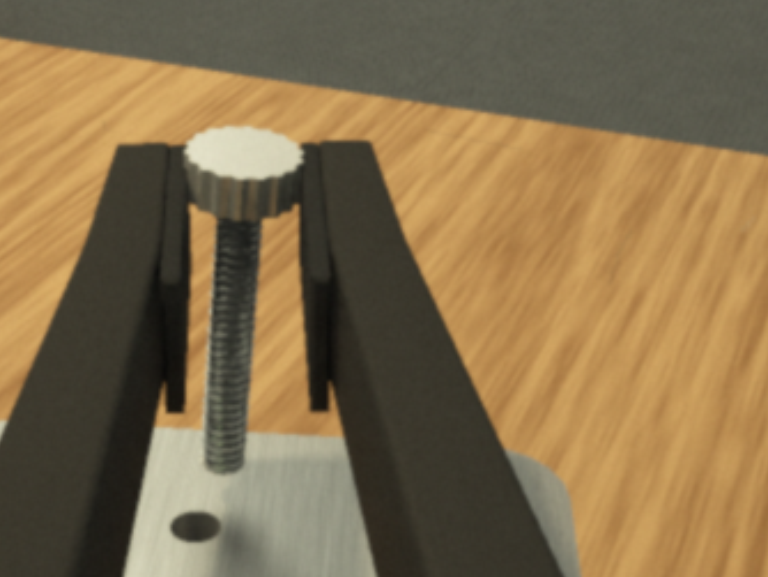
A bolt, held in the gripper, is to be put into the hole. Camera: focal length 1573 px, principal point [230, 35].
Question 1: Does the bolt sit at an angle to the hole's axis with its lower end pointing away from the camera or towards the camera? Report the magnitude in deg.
Away, 3°

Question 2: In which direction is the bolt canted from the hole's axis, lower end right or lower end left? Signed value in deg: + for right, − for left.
-4

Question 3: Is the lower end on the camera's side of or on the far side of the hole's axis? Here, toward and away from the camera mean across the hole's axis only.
Far side

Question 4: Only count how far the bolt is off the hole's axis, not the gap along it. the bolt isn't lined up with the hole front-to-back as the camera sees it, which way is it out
back, away from the camera

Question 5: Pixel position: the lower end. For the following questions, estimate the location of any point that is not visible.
[222, 462]

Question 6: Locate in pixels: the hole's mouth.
[195, 526]

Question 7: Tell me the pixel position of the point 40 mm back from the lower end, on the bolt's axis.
[241, 190]

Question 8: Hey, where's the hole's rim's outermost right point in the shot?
[221, 525]

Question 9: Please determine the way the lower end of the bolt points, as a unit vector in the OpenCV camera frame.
[-0.06, 0.93, 0.37]

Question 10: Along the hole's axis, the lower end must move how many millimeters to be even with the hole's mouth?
6 mm

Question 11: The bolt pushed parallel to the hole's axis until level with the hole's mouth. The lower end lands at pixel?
[223, 499]

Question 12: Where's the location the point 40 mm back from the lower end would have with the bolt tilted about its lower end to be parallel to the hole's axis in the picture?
[216, 182]
